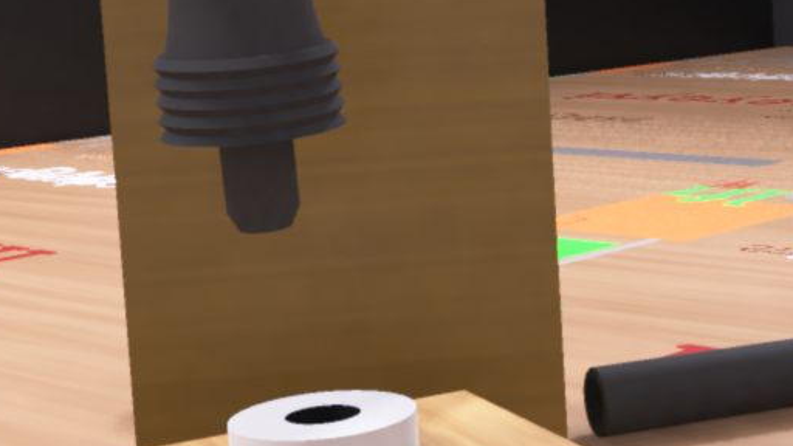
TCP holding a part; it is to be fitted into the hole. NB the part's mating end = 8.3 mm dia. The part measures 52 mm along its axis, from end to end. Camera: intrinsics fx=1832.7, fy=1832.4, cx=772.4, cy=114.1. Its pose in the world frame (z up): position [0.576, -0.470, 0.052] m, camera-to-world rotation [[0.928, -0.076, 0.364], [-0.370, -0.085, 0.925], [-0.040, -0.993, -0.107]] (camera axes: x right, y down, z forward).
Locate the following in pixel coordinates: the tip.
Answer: [265, 227]

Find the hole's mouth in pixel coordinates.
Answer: [322, 414]

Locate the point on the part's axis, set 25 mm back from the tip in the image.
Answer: [241, 13]

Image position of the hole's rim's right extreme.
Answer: [361, 410]

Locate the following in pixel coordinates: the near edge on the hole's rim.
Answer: [324, 423]

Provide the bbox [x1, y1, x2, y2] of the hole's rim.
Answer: [284, 404, 361, 424]

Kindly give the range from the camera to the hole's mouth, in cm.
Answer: 22.2 cm

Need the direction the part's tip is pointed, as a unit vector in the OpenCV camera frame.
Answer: [0.06, 0.98, 0.18]

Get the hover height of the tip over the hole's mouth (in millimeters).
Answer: 22.0 mm

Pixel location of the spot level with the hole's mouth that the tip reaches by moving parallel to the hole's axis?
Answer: [278, 412]

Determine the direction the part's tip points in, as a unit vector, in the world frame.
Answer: [0.04, 0.06, -1.00]

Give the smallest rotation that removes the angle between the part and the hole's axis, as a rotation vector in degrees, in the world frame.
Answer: [-3, 3, 0]

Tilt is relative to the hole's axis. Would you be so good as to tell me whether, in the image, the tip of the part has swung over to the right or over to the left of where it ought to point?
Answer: It has swung 2° over to the right.

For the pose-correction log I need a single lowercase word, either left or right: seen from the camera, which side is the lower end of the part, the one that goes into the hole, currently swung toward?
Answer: right

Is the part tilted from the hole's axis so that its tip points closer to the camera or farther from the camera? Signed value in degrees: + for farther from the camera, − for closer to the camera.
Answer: 4

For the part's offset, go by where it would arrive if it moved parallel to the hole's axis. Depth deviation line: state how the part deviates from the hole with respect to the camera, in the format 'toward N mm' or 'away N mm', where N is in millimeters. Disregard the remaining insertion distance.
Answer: away 3.2 mm

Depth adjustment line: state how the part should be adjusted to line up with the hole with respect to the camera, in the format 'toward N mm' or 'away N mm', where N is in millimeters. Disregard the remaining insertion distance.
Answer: toward 3.2 mm

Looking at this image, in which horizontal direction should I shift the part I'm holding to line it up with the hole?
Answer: To the right.

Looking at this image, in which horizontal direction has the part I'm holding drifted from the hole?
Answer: To the left.

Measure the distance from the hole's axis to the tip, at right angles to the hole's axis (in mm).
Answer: 5.9 mm
